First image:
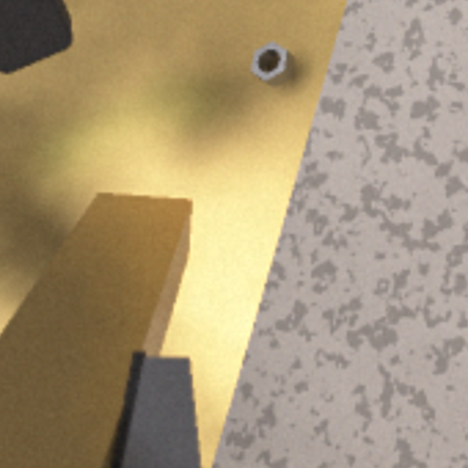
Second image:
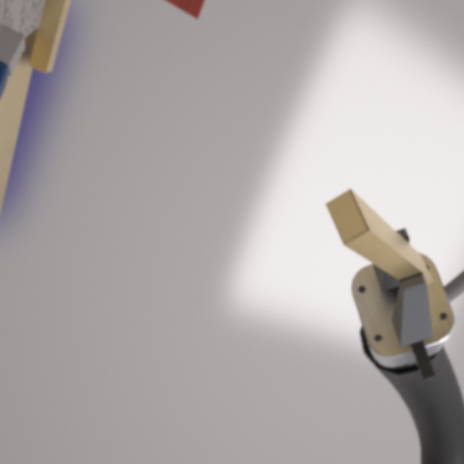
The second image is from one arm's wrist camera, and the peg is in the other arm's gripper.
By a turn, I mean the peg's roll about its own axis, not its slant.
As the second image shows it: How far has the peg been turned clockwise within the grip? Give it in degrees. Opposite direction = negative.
-5
